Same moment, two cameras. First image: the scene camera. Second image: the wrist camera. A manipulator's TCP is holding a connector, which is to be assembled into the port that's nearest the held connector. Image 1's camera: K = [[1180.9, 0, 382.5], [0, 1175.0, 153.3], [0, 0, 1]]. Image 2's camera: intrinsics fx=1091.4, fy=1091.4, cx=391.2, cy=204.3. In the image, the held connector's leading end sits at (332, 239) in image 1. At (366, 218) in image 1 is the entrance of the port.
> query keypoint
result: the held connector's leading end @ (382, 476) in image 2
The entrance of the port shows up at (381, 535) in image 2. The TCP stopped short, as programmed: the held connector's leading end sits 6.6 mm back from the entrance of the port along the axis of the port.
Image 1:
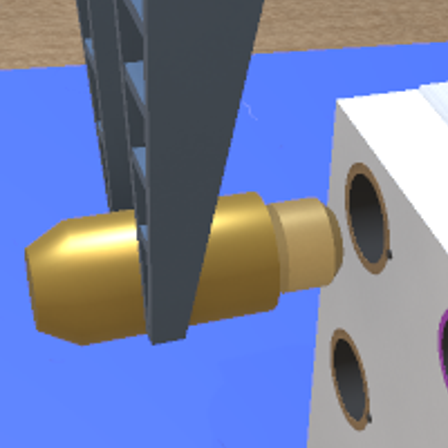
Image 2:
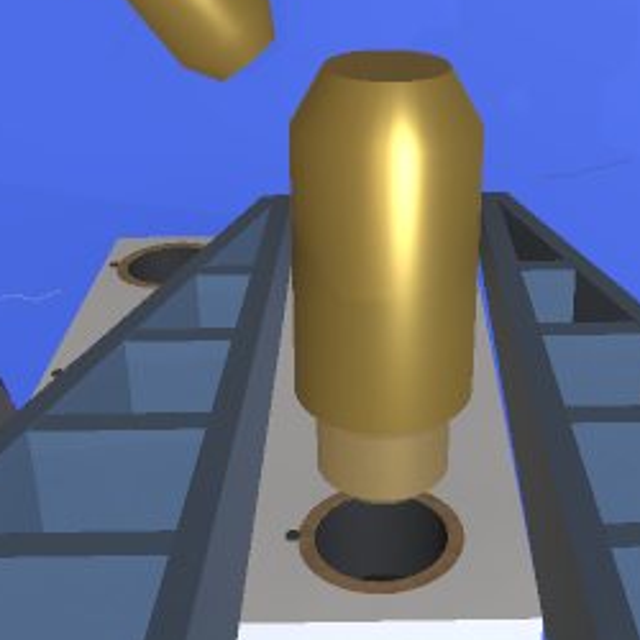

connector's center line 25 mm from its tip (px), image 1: (204, 260)
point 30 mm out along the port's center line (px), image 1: (214, 244)
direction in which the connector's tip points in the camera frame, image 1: [0.93, -0.13, 0.35]
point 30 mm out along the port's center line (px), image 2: (377, 334)
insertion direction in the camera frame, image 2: [0.01, 0.93, 0.38]
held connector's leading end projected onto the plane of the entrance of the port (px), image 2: (383, 516)
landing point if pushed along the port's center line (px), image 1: (364, 233)
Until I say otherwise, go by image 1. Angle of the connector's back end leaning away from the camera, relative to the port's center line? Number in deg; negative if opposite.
1.3
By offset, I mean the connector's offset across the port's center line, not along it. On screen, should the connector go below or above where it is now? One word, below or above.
above
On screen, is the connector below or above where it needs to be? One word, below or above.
below
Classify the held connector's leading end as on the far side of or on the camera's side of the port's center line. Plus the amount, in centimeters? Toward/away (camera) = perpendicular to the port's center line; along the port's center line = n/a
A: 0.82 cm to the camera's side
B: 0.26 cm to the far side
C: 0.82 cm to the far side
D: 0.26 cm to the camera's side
B
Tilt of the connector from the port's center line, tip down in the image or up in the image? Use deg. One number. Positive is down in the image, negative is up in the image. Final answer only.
0.6
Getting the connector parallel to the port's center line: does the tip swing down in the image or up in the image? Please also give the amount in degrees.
up, 0.6 degrees
